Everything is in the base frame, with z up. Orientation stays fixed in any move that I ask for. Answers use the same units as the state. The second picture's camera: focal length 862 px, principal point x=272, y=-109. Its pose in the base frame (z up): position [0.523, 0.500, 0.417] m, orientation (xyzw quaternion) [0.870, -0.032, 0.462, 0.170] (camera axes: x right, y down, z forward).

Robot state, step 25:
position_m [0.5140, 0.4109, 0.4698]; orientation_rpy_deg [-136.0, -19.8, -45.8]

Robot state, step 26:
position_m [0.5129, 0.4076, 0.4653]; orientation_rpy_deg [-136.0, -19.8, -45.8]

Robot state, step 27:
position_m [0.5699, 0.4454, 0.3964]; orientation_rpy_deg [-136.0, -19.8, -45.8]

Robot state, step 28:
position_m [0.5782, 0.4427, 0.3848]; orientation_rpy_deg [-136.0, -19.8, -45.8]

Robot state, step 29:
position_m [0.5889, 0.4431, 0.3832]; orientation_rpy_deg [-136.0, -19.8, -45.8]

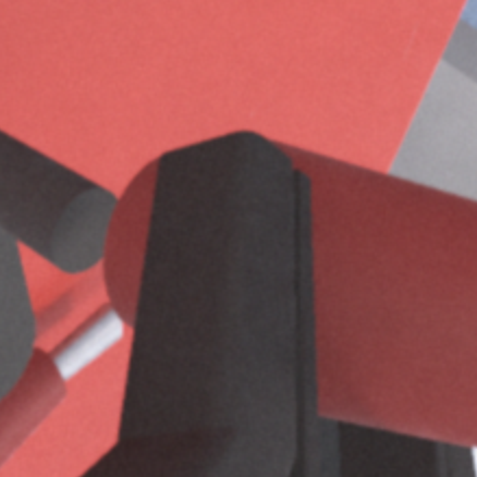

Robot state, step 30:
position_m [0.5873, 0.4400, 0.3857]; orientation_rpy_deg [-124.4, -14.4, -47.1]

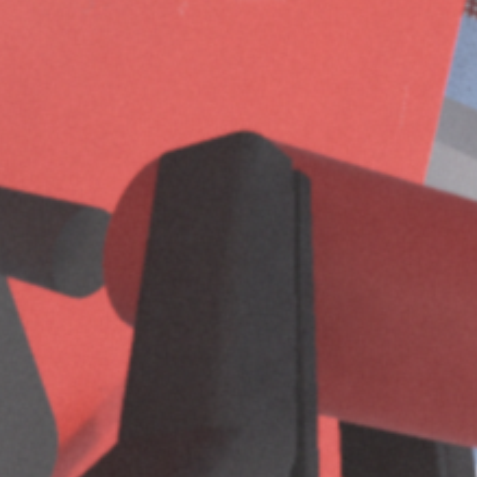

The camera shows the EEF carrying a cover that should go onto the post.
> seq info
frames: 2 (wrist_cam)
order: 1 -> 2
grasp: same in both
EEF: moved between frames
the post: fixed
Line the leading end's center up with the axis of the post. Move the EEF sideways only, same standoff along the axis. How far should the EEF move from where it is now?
[-0.0030, -0.0017, 0.0006]
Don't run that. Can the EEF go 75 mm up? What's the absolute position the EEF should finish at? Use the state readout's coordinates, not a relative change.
[0.5873, 0.4400, 0.4607]
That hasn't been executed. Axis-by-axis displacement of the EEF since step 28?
[0.0091, -0.0027, 0.0009]
